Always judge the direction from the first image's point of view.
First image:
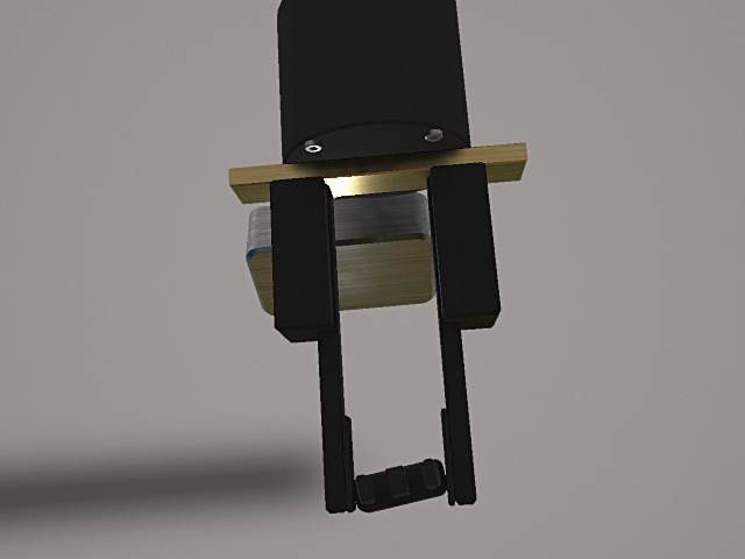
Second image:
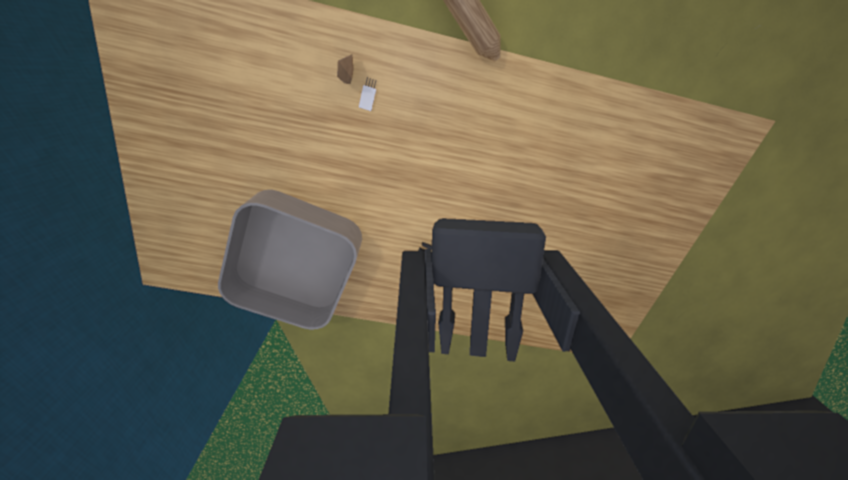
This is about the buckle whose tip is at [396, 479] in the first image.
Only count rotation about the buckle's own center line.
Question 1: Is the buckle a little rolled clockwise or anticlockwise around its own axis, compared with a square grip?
anticlockwise
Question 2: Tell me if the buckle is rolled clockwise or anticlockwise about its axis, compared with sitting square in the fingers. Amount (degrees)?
anticlockwise, 9°
